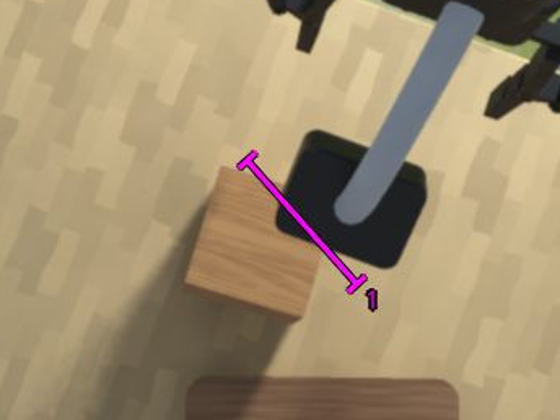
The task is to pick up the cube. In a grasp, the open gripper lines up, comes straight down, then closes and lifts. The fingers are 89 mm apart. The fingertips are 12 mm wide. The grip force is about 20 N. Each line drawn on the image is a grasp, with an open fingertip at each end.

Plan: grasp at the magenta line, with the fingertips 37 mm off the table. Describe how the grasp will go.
It slips out as the fingers close.
